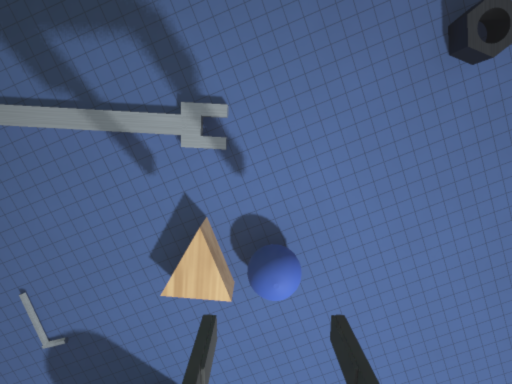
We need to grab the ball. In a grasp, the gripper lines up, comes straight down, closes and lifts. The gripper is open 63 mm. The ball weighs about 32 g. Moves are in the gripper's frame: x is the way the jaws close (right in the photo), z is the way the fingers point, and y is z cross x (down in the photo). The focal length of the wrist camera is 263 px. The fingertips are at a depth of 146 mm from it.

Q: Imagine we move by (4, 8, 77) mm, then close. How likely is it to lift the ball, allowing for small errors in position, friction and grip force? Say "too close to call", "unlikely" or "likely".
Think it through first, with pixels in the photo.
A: Open fingertips: (235, 272) and (309, 273)
Their height above the table: 28 mm
Way in: clear.
The fingers overlap it by 19 mm from their tips.
Width at the pads: 45 mm
Once gripped, the pads press on it about 10° from head-on.
Weight: about 32 g
Center of mass: (274, 271), 1 mm horizontally from the middle of where it's gripped
The pads can hold that.
Answer: likely
